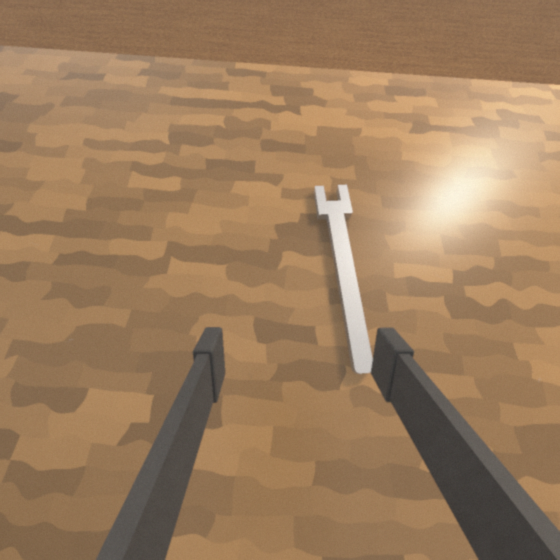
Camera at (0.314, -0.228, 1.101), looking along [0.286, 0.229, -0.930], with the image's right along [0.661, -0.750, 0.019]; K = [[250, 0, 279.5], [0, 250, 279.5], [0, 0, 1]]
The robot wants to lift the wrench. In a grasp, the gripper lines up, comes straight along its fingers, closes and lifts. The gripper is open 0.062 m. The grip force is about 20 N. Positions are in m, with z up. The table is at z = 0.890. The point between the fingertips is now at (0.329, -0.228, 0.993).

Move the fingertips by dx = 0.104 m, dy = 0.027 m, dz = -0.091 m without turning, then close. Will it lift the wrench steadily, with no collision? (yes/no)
yes

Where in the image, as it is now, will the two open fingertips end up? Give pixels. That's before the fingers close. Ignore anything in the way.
(306, 250) and (375, 250)

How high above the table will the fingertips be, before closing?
0.013 m

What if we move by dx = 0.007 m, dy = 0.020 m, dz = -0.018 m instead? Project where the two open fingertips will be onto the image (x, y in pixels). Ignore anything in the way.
(214, 317) and (336, 317)
